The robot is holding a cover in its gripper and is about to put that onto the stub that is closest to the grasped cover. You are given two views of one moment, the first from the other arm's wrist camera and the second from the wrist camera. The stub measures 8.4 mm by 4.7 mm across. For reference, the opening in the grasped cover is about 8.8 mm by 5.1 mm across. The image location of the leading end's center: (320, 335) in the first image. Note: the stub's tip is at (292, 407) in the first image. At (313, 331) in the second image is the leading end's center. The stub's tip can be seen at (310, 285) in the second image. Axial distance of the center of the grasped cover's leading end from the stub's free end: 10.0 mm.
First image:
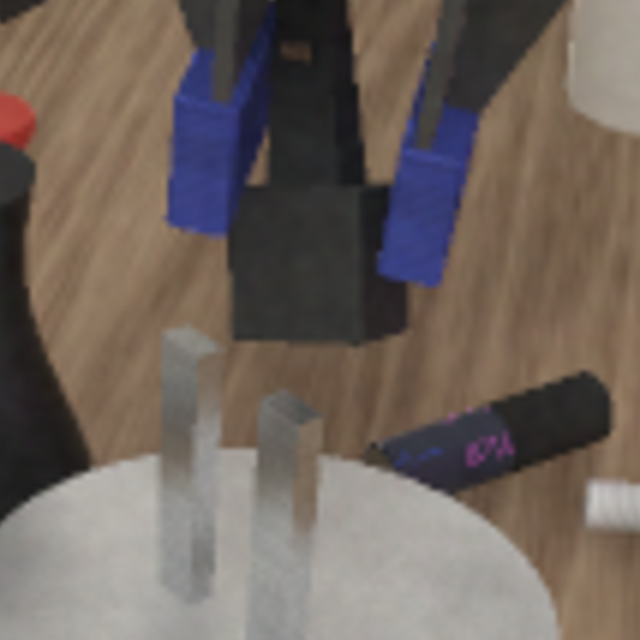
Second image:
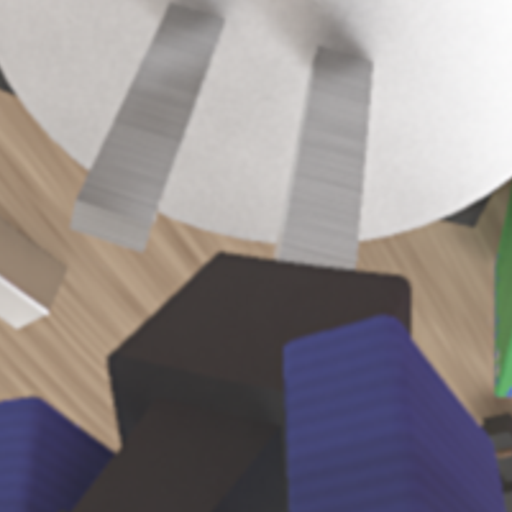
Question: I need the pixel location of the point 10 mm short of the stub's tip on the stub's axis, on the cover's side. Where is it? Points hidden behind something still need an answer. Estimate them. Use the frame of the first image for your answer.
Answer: (296, 342)
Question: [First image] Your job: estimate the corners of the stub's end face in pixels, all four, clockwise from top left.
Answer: (259, 398), (285, 389), (324, 415), (298, 425)
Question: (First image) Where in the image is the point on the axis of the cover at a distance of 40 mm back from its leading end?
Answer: (313, 23)
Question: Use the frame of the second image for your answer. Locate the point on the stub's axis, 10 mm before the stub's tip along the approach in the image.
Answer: (299, 355)
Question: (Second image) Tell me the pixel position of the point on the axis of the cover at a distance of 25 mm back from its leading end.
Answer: (190, 492)
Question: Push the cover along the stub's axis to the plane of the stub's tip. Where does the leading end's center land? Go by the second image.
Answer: (323, 261)
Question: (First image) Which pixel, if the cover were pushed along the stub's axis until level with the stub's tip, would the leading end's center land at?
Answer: (315, 399)
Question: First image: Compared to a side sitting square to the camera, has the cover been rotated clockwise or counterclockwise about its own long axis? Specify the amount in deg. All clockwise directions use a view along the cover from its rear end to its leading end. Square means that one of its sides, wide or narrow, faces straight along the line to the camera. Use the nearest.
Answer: Clockwise, 26°
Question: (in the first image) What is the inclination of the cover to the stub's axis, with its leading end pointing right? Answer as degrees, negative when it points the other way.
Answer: 6
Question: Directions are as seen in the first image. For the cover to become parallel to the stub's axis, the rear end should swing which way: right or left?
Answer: Right
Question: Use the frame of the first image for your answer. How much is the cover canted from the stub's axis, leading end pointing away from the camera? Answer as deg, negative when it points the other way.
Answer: -20
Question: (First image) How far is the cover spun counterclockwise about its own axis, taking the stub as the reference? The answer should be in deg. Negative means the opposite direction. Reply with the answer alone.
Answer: 23
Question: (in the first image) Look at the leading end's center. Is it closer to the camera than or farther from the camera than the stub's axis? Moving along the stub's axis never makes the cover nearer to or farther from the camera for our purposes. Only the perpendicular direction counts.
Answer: Farther
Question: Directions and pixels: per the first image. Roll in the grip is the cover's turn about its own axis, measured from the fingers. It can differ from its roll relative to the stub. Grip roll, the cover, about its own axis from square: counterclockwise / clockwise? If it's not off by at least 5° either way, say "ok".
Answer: Clockwise
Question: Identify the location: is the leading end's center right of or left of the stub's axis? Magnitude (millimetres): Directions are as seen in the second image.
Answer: Right, 1.0 mm
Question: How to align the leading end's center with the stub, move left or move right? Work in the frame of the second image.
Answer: Left
